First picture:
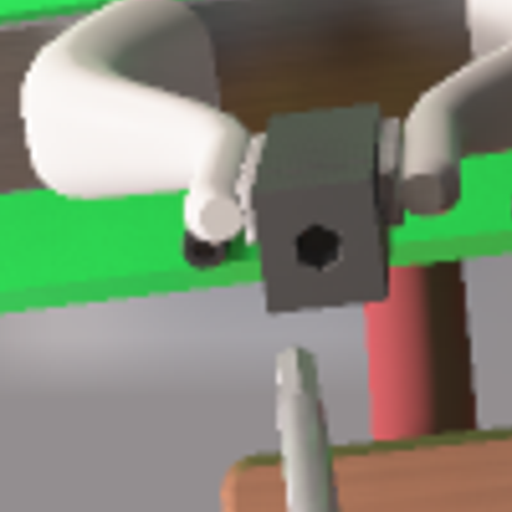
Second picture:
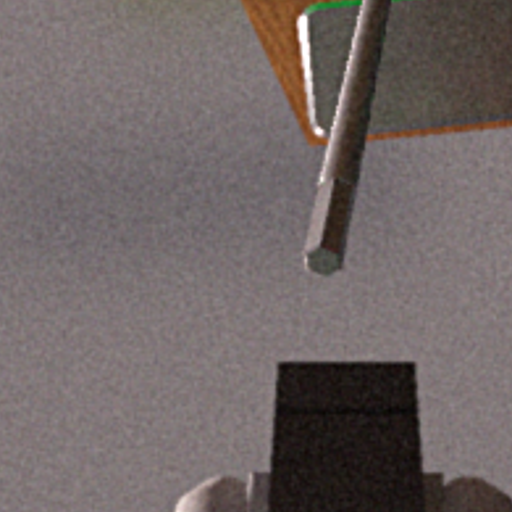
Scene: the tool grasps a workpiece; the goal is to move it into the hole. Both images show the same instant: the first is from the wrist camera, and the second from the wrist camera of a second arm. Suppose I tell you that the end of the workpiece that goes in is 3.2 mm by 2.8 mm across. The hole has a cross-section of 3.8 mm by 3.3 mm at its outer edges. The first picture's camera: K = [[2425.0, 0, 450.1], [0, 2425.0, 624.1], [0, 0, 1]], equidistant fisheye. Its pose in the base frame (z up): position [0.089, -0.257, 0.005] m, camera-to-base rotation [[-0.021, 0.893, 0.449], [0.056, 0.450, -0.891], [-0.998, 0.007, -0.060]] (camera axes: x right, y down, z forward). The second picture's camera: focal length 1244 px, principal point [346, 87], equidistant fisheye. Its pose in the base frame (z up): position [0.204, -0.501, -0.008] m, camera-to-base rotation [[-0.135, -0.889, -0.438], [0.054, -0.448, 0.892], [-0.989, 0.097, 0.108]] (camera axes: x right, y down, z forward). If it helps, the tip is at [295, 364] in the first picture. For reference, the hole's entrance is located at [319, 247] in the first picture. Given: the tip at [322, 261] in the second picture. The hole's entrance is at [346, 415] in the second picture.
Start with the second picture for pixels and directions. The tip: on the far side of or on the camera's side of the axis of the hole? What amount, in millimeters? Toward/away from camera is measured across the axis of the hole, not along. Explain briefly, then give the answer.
The second picture: tip at [322, 261], hole at [346, 415]
The first picture: tip at [295, 364], hole at [319, 247]
Let g be the gap along the axis, d the offset away from the second picture's camera, and s the offset to the right in the second picture
s ≈ -1.9 mm
In the second picture it looks 11.7 mm out along the axis: 0.66 g - 0.75 d - 0.01 s = 11.7
In the first picture it looks 8.7 mm out along the axis: 0.31 g - 0.91 d - 0.28 s = 8.7
Solving: g = 12.2 mm, d = -4.8 mm
Final answer: camera's side, 4.8 mm

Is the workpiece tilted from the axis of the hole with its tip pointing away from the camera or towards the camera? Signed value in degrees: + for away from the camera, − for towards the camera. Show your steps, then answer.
Tip at [322, 261]
30 mm back along its center line: [359, 87]
If it were straight, that would be at [327, 86]
The difference has a component of 0.0 px away from the camera
At about 9.28 px/mm, that's 0.0 / 9.28 = 0.0 mm
Its rear end leans asin(0.0 / 30) = 0° that way
Final answer: 0

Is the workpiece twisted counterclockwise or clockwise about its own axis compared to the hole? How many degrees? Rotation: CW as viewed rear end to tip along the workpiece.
clockwise, 6 degrees

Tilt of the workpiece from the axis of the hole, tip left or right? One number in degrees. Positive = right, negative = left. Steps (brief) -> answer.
Tip at [322, 261]
30 mm back along its center line: [359, 87]
If it were straight, that would be at [327, 86]
The difference has a component of 31.2 px right
At about 10.29 px/mm, that's 31.2 / 10.29 = 3.0 mm
Its rear end leans asin(3.0 / 30) = 6° that way, so its tip points left
Final answer: -6

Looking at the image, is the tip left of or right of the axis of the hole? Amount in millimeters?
left, 1.9 mm

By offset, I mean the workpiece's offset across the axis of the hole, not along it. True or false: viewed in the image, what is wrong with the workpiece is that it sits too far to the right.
False
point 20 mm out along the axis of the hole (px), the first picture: [305, 336]
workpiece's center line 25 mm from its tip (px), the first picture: [312, 497]
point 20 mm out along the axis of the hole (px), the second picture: [346, 257]
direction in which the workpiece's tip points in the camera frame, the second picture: [-0.10, 0.44, -0.89]
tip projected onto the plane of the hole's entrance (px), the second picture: [319, 361]
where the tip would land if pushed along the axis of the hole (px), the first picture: [304, 310]

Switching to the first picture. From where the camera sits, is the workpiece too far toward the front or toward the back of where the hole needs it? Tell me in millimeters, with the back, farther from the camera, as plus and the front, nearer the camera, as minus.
+5.2 mm

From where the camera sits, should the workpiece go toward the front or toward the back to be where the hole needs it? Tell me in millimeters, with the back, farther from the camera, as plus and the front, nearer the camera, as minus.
-5.2 mm
